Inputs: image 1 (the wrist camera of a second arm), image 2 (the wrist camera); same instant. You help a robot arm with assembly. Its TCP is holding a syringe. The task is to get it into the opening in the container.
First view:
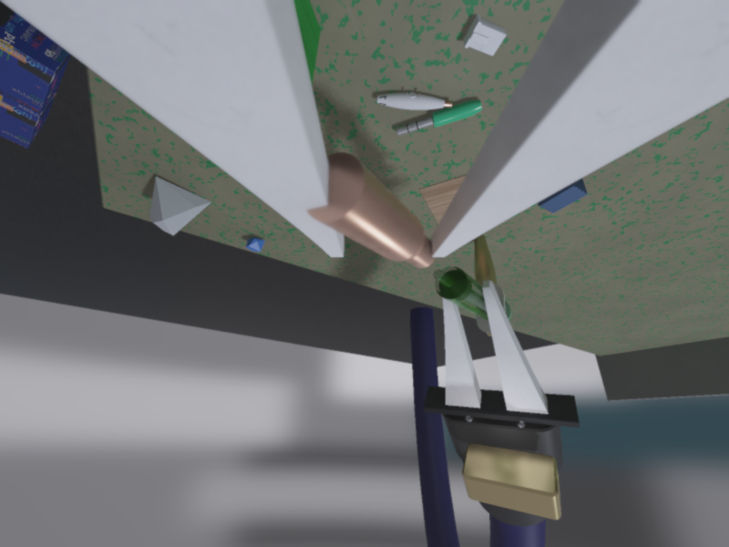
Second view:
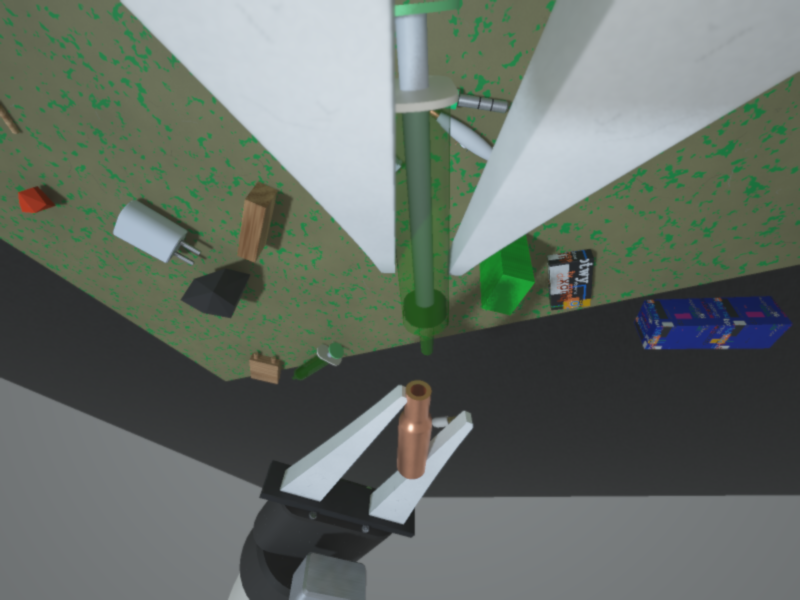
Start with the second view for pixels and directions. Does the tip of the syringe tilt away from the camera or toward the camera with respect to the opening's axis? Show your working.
Tip at (427, 350)
50 mm back along its center line: (421, 241)
If it were straight, that would be at (439, 234)
The difference has a component of 6.5 px toward the camera
At about 1.35 px/mm, that's 6.5 / 1.35 = 4.8 mm
Its back end leans asin(4.8 / 50) = 6° that way, so its tip points away from the camera
=> away
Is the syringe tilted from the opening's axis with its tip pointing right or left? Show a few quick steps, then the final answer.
Tip at (427, 350)
50 mm back along its center line: (421, 241)
If it were straight, that would be at (439, 234)
The difference has a component of 16.3 px left
At about 3.2 px/mm, that's 16.3 / 3.2 = 5.1 mm
Its back end leans asin(5.1 / 50) = 6° that way, so its tip points right
=> right
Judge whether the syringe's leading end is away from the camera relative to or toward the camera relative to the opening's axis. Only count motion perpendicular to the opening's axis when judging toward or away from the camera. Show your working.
The second view: tip at (427, 350), opening at (418, 390)
The first view: tip at (437, 274), opening at (422, 253)
Let g be the gap along the axis, d the offset away from the second view's camera, and s the offset to the right in the second view
s ≈ 2.2 mm
In the second view it looks 15.5 mm out along the axis: 0.66 g + 0.75 d - 0.01 s = 15.5
In the first view it looks 11.4 mm out along the axis: 0.4 g - 0.68 d - 0.62 s = 11.4
Solving: g = 26.9 mm, d = -3.0 mm
=> toward
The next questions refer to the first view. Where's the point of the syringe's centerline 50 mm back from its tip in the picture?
(471, 296)
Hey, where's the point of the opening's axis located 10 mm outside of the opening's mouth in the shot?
(430, 258)
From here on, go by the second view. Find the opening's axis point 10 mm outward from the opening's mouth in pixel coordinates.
(419, 374)
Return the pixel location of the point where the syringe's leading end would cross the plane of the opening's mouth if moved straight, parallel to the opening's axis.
(422, 395)
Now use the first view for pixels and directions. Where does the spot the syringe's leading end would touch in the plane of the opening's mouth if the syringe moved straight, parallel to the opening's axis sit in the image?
(417, 261)
